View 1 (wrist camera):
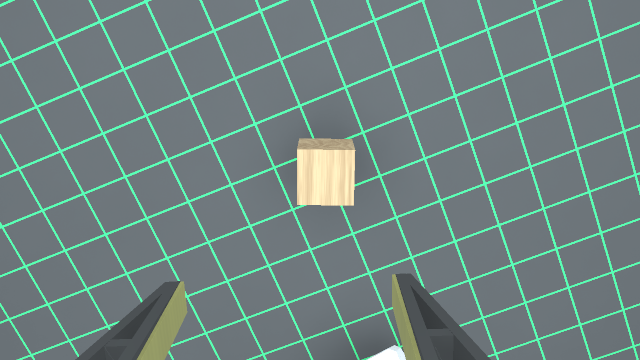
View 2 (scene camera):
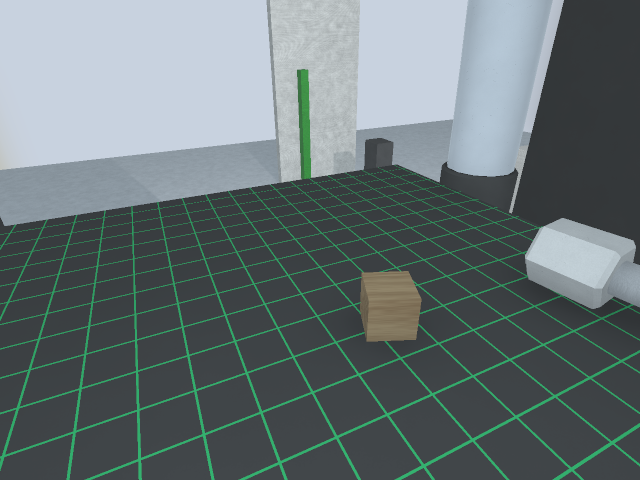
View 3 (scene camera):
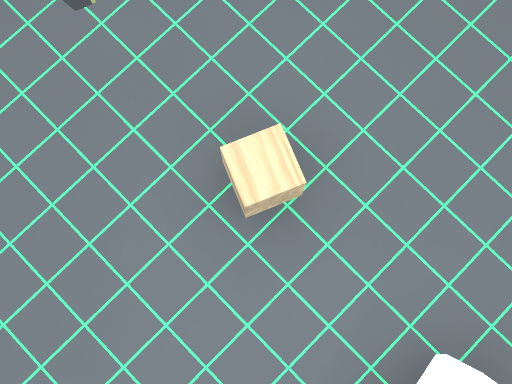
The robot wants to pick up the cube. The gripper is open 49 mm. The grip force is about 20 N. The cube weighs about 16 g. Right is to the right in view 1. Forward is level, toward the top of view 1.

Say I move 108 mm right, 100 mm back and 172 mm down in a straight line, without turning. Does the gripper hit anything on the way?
No
